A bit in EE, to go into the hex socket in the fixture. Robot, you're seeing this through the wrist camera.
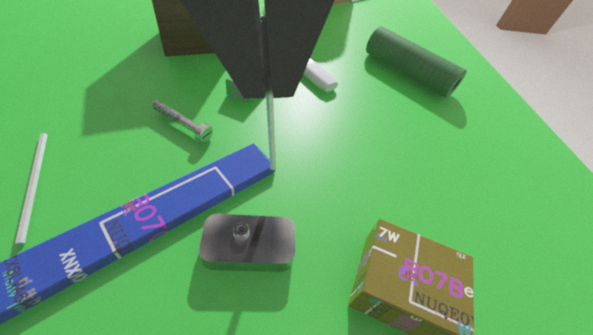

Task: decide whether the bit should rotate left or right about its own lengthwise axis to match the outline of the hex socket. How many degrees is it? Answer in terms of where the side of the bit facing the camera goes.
Hard to tell from this view: somewhere between 18° left and 16° right. I'd look again from closer, or from another side.

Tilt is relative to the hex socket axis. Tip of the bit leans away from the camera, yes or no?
No

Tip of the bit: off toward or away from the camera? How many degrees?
Toward, 10°

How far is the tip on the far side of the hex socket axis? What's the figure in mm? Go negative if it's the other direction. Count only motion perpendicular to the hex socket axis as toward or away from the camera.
30

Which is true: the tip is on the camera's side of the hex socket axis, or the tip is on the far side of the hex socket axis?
Far side

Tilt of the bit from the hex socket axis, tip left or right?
Right

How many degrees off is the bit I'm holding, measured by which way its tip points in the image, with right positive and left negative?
6°

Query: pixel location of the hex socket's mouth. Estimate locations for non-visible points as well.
(241, 229)

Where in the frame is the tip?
(273, 168)

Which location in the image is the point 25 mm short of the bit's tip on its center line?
(271, 124)

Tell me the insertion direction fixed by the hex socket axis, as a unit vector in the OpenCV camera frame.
[-0.13, 0.64, 0.76]

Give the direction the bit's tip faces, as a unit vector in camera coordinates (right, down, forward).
[-0.01, 0.77, 0.64]

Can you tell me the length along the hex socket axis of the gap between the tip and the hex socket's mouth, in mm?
6

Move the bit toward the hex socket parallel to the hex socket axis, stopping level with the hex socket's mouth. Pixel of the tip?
(272, 175)
